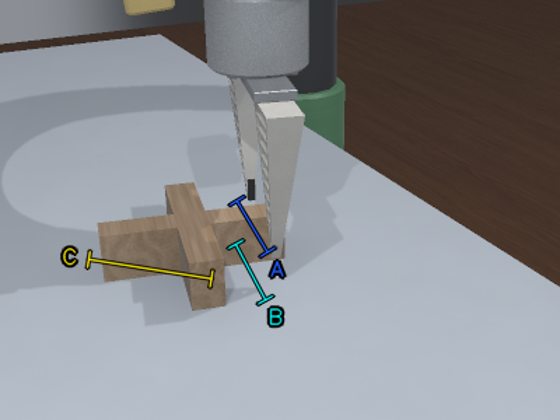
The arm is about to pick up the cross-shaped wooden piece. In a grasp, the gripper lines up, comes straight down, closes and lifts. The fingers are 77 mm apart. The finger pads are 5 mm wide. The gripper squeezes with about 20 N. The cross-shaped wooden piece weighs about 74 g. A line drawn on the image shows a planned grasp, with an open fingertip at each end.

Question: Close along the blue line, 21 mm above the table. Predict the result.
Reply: It's held firmly, and lifts cleanly.
